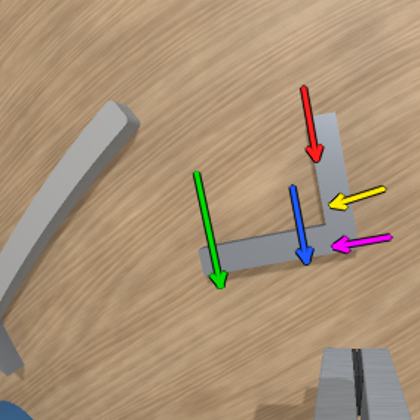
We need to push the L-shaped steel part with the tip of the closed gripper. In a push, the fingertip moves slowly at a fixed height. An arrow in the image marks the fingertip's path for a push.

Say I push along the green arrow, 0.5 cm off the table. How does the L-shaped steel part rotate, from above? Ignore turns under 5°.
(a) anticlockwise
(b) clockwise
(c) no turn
a
